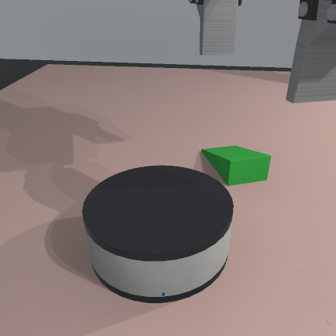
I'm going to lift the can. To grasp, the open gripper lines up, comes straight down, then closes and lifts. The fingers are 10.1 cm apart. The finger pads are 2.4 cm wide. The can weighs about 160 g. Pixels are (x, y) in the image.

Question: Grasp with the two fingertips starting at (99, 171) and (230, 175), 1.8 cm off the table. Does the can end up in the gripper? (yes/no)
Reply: no
